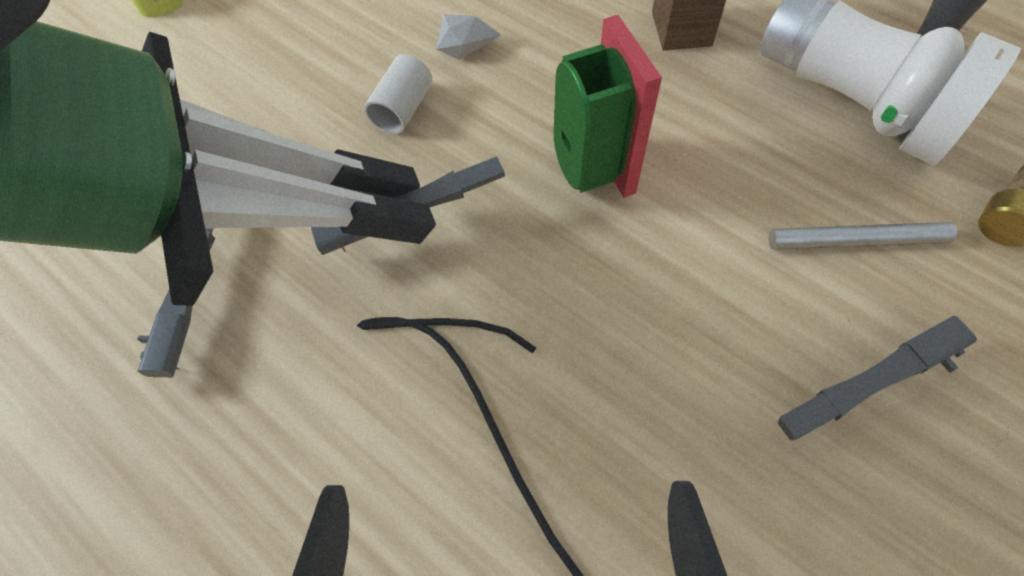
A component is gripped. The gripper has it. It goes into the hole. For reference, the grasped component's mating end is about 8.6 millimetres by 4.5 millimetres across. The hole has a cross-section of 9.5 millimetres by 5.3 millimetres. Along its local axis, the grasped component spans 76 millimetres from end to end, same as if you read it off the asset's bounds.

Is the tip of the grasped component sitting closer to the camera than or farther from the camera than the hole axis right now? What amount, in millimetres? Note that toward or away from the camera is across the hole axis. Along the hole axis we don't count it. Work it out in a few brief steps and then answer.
Tip at (501, 166), hole at (566, 141)
Gap along the axis ≈ 28.5 mm
Pushed straight in, it lands at (568, 144)
Its miss has a component of 1.7 px closer to the camera
Scale that way ≈ 0.74 px/mm
Offset = 1.7 / 0.74 = 2.3 mm
Answer: Closer, 2.3 mm
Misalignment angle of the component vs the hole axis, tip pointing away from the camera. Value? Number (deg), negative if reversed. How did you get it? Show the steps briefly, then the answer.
If it were straight, the component would be seen about 79° from end-on
It's seen about 84° from end-on
Its rear end leans 84 - 79 = 5° farther from the camera, so its tip points closer to the camera
Answer: -5
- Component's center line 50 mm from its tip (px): (381, 215)
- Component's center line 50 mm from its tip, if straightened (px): (377, 207)
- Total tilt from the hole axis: 6 degrees
